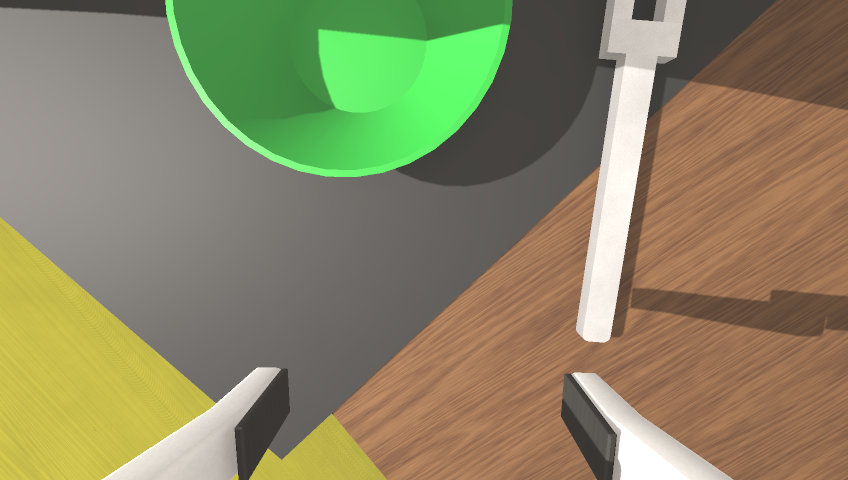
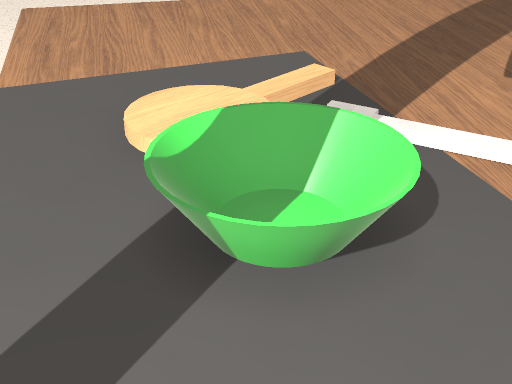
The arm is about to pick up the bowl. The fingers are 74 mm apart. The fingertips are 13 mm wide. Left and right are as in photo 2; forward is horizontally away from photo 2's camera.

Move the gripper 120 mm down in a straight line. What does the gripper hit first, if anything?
Nothing
